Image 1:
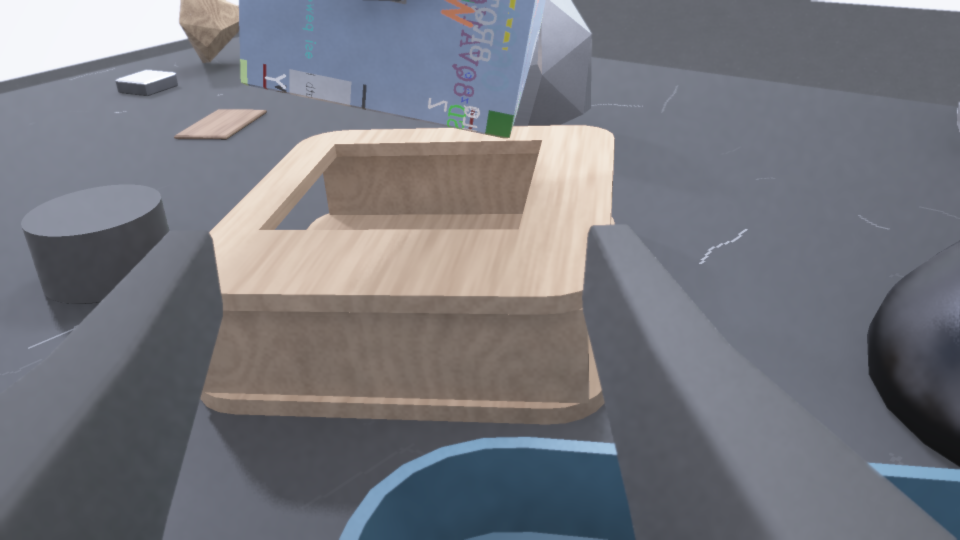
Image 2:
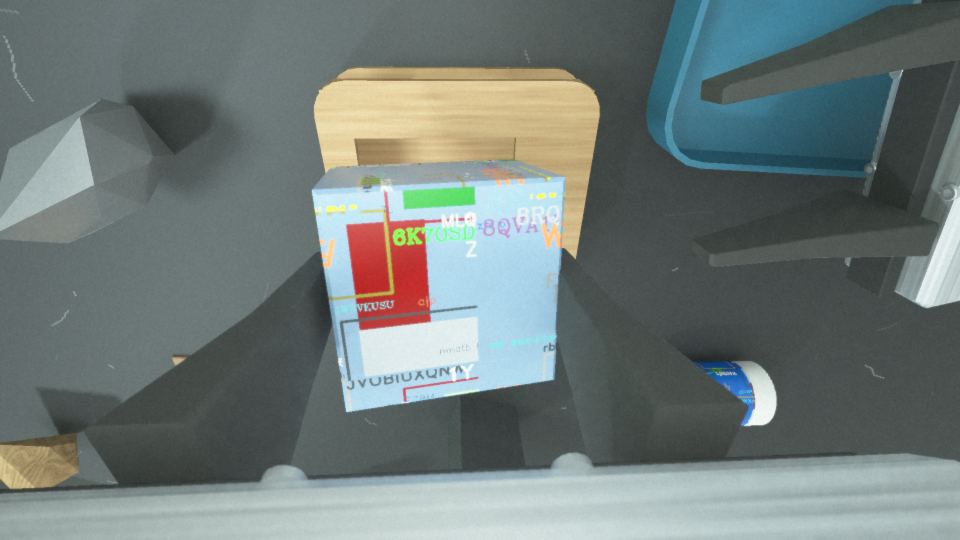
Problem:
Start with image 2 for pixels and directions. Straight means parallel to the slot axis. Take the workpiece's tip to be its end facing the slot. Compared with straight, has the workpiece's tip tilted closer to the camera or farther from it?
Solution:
Farther from the camera.

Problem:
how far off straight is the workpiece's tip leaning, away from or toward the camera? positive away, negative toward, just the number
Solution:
+14.6°

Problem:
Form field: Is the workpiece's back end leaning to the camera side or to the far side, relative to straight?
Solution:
The back end leans 14.6° to the camera side.

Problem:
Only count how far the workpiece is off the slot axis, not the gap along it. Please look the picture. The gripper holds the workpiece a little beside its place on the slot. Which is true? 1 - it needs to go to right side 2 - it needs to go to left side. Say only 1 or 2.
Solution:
1

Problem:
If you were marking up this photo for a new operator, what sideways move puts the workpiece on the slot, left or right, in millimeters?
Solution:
Right, 2 mm

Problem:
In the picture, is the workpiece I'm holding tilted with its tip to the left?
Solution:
Yes

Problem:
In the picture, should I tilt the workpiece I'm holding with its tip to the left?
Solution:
No

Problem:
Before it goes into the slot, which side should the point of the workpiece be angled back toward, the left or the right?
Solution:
It should be angled back toward the right.
